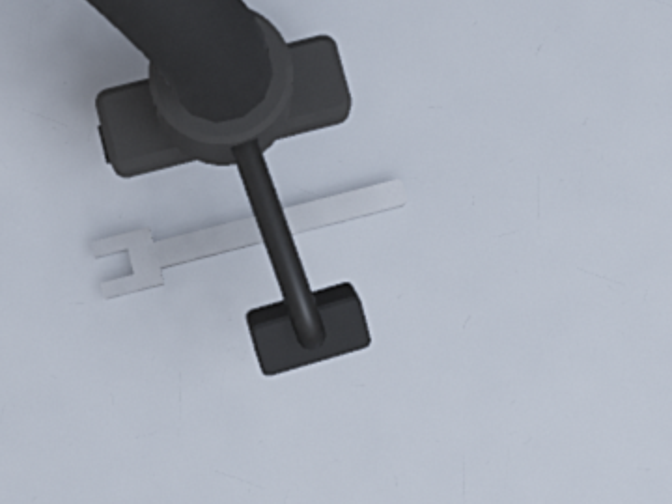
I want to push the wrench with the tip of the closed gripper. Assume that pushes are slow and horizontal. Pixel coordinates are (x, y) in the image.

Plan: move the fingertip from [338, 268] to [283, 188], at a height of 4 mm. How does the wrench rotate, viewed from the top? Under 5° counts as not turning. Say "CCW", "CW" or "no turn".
CCW
